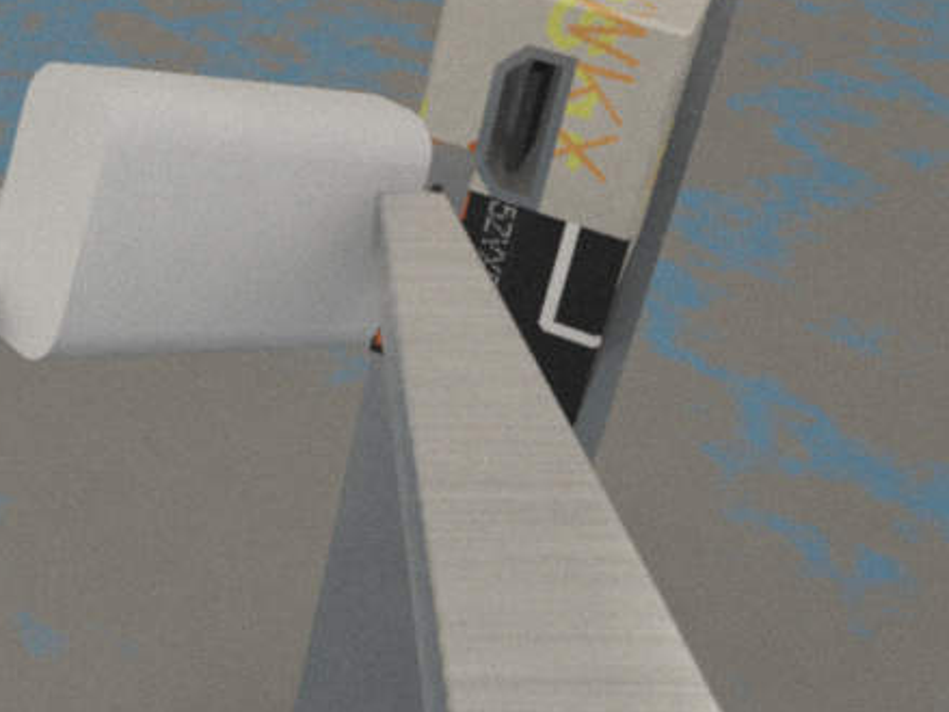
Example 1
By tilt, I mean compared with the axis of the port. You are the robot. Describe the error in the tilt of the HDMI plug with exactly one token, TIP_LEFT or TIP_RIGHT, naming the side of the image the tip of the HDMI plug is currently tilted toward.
TIP_RIGHT
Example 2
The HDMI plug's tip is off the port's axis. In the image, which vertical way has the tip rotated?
Down
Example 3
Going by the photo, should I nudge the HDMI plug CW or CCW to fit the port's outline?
Nudge it 3.7° CW.
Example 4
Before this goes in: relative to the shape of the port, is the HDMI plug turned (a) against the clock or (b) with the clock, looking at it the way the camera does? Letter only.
a
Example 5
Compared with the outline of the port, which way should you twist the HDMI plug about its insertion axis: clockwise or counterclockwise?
Twist it clockwise.
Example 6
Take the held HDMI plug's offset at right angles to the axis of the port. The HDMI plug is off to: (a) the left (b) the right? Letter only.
a
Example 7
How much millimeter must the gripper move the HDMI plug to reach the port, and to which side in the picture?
1.5 mm to the right
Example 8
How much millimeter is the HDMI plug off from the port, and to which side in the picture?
1.5 mm to the left
